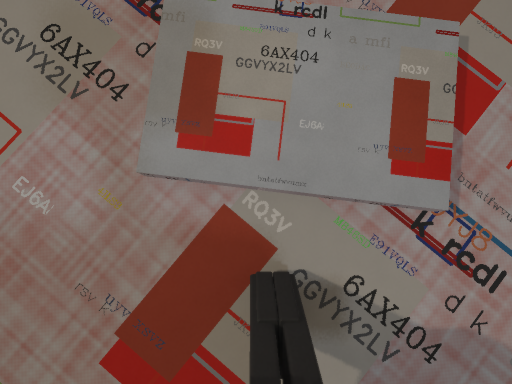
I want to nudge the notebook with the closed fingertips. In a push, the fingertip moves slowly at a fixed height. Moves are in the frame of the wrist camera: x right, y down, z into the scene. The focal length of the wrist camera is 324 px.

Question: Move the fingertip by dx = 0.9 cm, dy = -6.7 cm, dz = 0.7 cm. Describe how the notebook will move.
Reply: It slides along with almost no turn.

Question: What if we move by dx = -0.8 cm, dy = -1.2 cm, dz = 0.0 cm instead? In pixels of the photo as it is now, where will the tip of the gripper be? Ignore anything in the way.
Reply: (254, 269)
